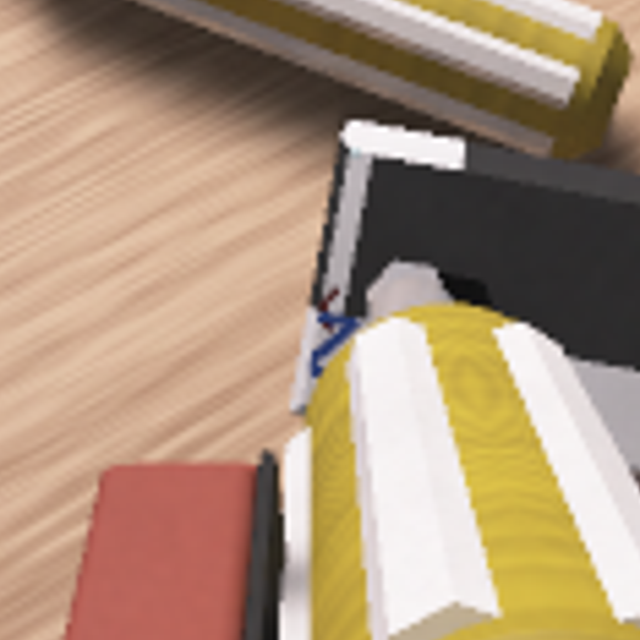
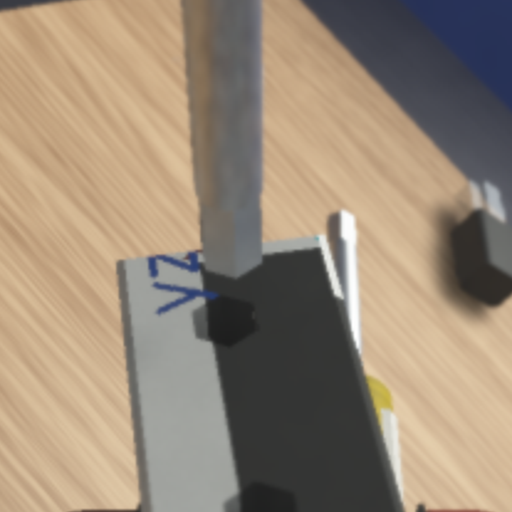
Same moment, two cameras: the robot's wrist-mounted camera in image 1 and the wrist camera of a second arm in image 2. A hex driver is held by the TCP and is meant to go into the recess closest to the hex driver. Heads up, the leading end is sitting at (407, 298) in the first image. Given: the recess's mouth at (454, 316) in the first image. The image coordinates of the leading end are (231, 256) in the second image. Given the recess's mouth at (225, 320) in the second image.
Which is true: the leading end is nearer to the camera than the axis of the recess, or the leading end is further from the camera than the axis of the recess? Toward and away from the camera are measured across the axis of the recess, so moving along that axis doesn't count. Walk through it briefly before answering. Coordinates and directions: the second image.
Leading end at (231, 256), recess at (225, 320)
Gap along the axis ≈ 5.0 mm
Pushed straight in, it lands at (233, 291)
Its miss has a component of 28.3 px further from the camera
Scale that way ≈ 7.04 px/mm
Offset = 28.3 / 7.04 = 4.0 mm
=> further
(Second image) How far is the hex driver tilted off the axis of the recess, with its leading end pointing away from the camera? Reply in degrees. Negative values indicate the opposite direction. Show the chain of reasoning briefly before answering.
Leading end at (231, 256)
20 mm back along its center line: (225, 104)
If it were straight, that would be at (222, 93)
The difference has a component of 10.4 px nearer to the camera
At about 6.79 px/mm, that's 10.4 / 6.79 = 1.5 mm
Its rear end leans asin(1.5 / 20) = 4° that way, so its leading end points further from the camera
=> 4
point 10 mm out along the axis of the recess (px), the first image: (451, 335)
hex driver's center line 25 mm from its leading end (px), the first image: (421, 355)
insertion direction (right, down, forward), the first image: [0.01, -0.01, 1.00]
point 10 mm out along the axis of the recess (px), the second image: (220, 248)
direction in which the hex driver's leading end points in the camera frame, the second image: [-0.01, 0.65, 0.76]
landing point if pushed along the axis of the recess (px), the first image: (409, 289)
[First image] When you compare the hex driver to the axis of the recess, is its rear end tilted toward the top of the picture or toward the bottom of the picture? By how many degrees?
1 degree down
